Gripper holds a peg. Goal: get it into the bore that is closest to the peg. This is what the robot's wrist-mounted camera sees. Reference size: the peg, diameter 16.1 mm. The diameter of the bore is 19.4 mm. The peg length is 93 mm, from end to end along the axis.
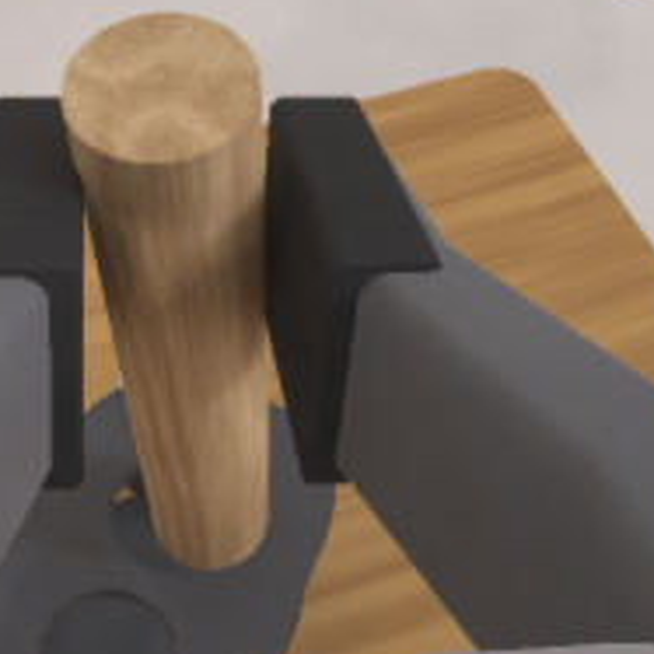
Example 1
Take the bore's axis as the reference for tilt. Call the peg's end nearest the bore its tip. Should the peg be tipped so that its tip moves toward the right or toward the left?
Its tip should move toward the left.

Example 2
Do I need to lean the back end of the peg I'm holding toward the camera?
No.

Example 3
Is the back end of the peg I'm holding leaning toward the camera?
Yes.

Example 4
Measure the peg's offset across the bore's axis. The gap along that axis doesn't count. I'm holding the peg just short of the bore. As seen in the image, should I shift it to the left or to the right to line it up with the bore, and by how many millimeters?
To the left, 4.8 mm

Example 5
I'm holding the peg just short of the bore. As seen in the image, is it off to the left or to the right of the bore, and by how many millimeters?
To the right, 4.8 mm
